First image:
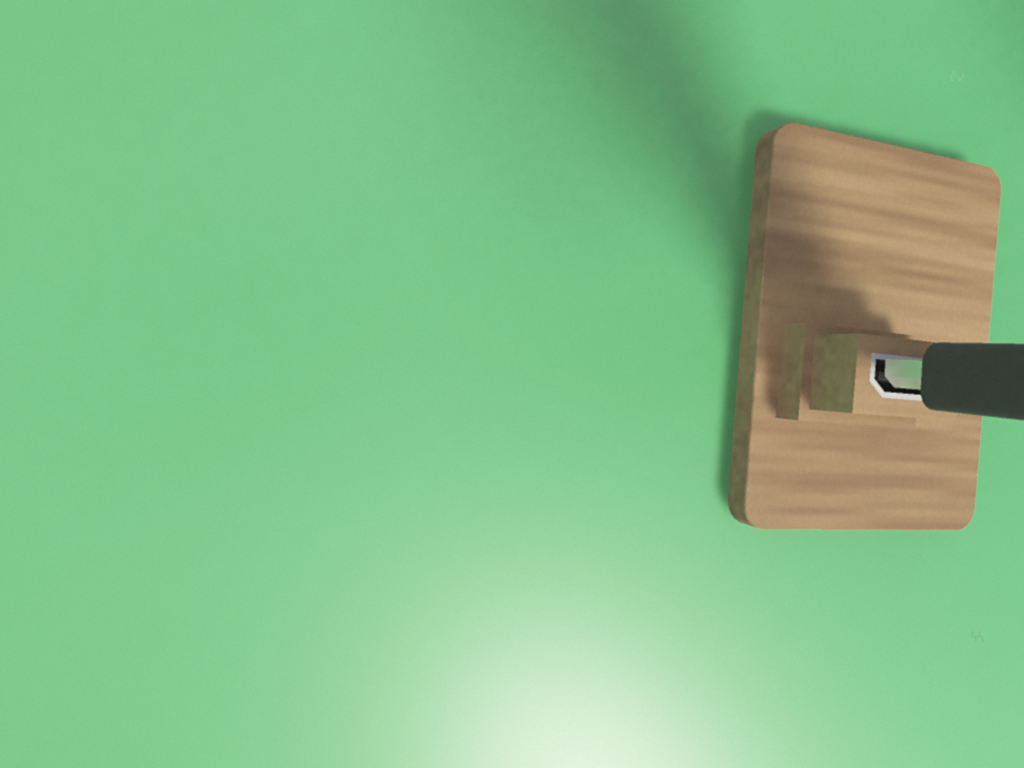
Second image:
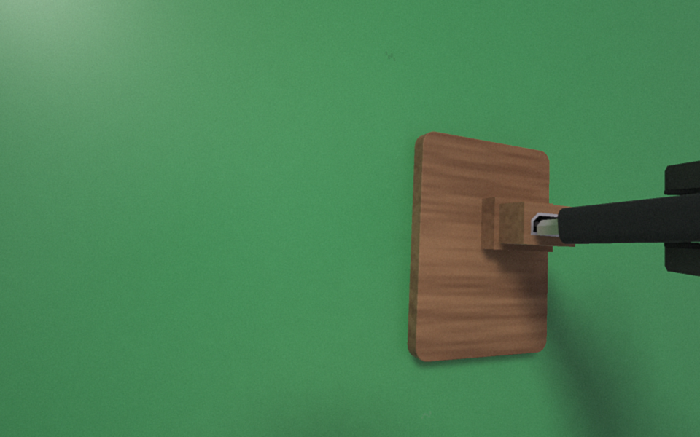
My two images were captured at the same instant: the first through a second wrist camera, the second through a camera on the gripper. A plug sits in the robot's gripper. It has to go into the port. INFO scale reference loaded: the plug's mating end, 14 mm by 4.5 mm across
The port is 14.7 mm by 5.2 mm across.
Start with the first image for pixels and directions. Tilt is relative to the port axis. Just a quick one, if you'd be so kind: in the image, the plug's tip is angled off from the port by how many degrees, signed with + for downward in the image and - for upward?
-2°

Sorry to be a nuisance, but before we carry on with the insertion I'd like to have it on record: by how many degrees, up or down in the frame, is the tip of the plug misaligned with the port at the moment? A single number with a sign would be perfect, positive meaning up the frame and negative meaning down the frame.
+2°

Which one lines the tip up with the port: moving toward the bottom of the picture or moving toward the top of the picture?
Down

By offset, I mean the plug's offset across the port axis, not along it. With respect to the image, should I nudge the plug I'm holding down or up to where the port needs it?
down

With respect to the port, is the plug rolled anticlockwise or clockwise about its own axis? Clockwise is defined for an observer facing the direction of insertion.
Anticlockwise

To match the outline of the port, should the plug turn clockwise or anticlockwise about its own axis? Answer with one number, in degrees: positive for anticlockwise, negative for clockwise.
-4

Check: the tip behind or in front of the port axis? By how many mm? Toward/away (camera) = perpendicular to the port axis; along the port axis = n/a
0.5 mm behind
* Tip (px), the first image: (917, 373)
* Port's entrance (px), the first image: (909, 378)
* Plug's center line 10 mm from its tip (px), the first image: (971, 376)
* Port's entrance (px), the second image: (550, 224)
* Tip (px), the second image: (552, 227)
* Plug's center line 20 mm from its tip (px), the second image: (618, 223)
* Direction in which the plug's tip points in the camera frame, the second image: [-0.39, 0.07, 0.92]
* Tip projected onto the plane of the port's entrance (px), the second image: (549, 227)
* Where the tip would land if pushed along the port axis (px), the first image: (911, 373)
